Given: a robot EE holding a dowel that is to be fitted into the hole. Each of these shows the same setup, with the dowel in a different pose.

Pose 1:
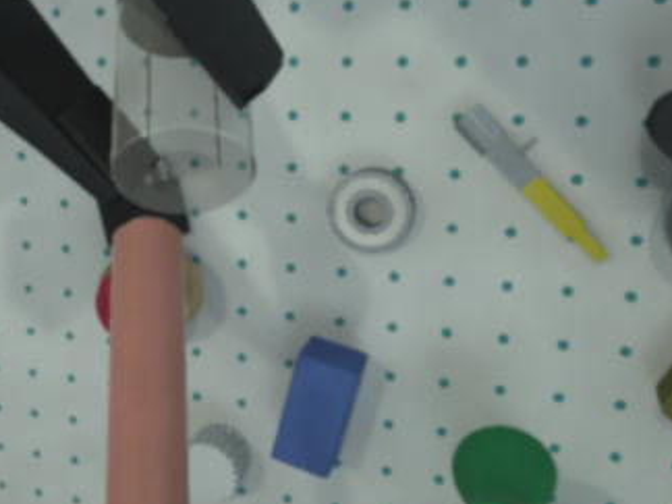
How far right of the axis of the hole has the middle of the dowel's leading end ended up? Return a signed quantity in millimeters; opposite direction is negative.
-6.0
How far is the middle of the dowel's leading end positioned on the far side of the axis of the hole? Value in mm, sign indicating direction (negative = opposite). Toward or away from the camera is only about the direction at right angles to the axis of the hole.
-5.2
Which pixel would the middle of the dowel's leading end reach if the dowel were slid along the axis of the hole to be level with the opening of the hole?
(148, 155)
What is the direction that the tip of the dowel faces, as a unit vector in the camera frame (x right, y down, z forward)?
[0.00, -0.83, 0.56]
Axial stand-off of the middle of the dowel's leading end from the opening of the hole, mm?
15.1 mm

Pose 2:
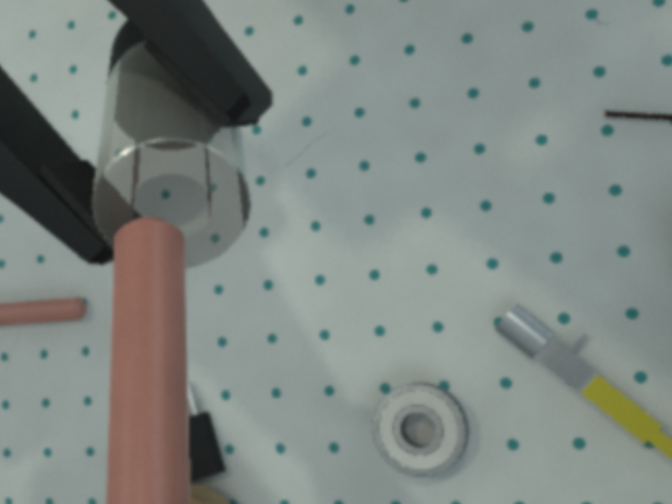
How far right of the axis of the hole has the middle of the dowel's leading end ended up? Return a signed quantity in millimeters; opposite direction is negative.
-3.4
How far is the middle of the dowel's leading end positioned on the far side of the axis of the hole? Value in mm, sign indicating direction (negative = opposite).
3.2
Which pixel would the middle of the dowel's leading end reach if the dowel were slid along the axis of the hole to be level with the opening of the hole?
(149, 224)
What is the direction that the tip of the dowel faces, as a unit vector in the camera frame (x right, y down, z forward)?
[0.00, -0.83, 0.56]
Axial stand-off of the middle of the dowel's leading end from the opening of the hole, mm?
1.5 mm

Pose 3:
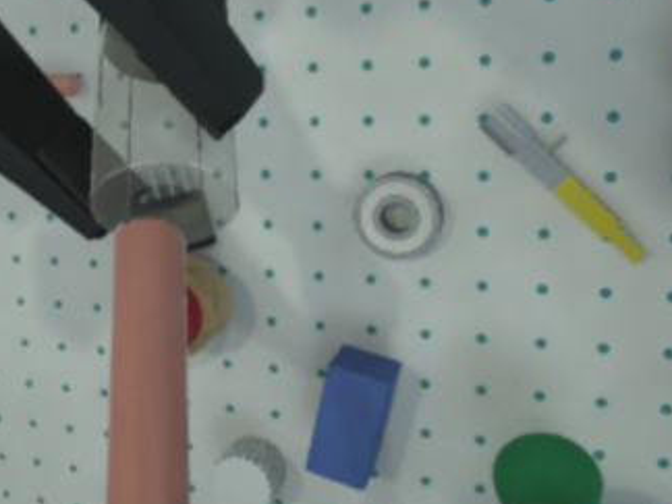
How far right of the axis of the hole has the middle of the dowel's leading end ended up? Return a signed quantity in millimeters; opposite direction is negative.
-2.5
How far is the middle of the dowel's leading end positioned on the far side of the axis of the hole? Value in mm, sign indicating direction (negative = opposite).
-5.2
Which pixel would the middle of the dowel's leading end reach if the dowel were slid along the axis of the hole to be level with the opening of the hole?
(149, 189)
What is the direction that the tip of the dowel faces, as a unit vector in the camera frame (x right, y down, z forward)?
[0.00, -0.83, 0.56]
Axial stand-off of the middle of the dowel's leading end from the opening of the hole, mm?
8.1 mm

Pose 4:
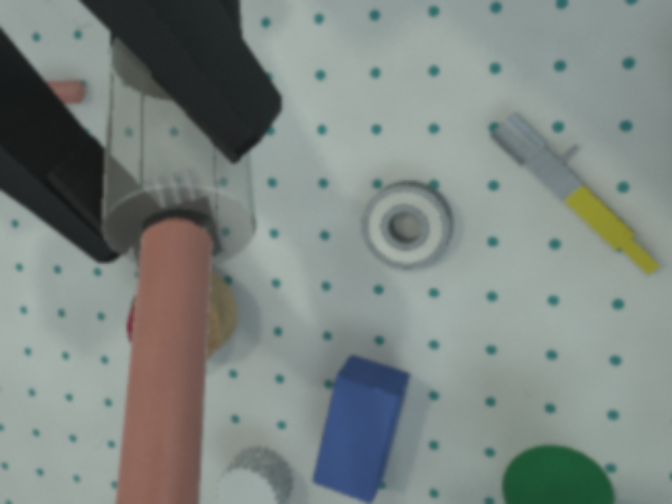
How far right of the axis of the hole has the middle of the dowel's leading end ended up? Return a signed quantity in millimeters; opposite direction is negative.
-0.2
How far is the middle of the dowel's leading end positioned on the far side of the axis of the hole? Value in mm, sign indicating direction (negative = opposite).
-3.2
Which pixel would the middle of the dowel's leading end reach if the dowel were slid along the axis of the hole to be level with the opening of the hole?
(177, 220)
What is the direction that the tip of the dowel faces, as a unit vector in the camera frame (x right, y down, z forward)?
[0.07, -0.83, 0.56]
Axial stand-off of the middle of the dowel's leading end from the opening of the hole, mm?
2.1 mm

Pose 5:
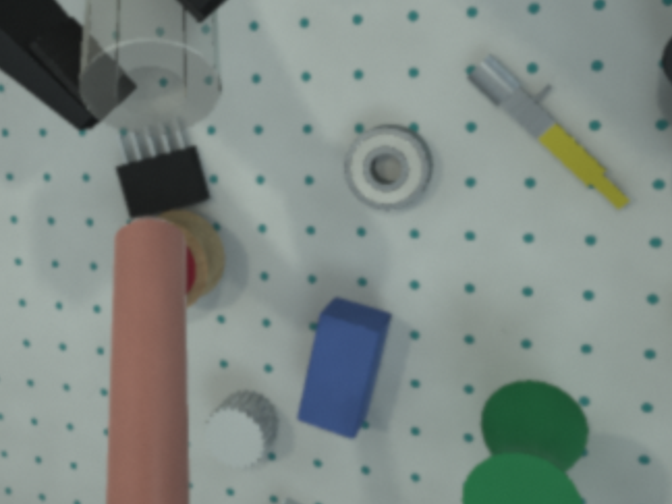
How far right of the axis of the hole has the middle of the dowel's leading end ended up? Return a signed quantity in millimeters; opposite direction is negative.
0.0
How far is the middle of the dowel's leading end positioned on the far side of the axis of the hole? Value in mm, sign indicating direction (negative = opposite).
0.0
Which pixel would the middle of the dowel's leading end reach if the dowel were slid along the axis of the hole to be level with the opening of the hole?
(150, 91)
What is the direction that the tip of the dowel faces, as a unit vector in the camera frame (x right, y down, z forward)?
[0.00, -0.83, 0.56]
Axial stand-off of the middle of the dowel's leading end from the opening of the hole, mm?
29.7 mm

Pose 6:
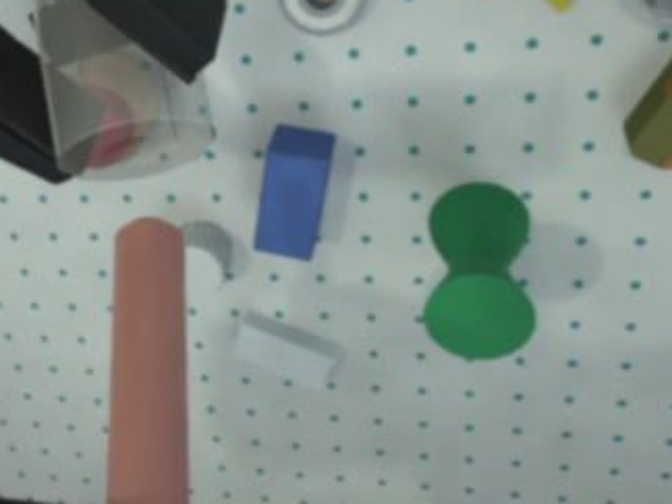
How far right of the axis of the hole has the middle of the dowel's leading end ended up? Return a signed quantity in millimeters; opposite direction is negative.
-0.4
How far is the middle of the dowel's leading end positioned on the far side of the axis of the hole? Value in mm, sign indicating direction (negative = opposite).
6.2
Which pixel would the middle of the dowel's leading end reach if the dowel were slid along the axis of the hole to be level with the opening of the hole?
(137, 166)
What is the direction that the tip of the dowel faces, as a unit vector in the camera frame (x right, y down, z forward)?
[0.00, -0.83, 0.56]
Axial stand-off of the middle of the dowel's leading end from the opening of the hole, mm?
11.0 mm

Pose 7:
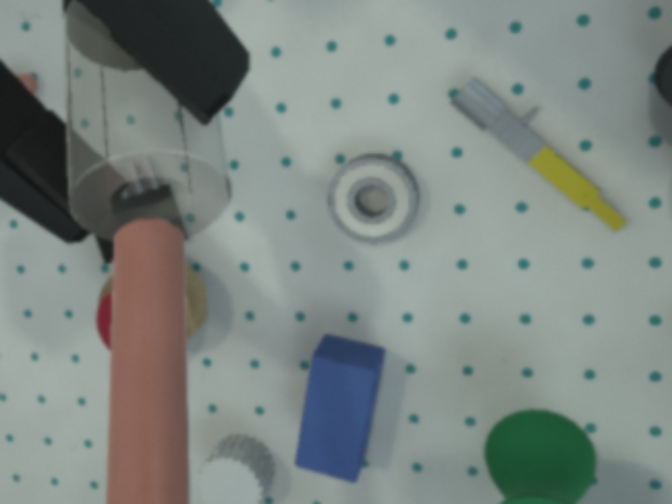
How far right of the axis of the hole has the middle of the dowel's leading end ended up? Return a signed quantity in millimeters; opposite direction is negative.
-0.6
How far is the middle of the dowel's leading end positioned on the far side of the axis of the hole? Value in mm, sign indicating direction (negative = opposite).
6.5
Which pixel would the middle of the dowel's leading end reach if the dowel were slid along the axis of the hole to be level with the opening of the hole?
(149, 225)
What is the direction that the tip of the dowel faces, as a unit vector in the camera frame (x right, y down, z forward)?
[0.00, -0.83, 0.56]
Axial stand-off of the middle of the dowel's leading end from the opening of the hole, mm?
0.8 mm
